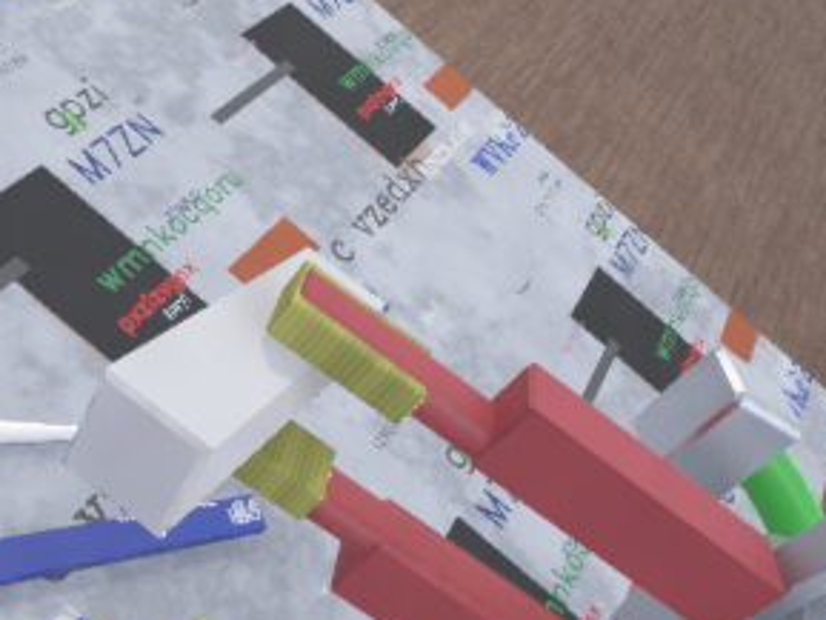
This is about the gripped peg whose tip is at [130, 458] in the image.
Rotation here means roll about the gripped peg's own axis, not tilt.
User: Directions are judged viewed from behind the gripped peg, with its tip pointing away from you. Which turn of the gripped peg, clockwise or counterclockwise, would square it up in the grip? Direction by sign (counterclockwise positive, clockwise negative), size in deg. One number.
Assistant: +8.0
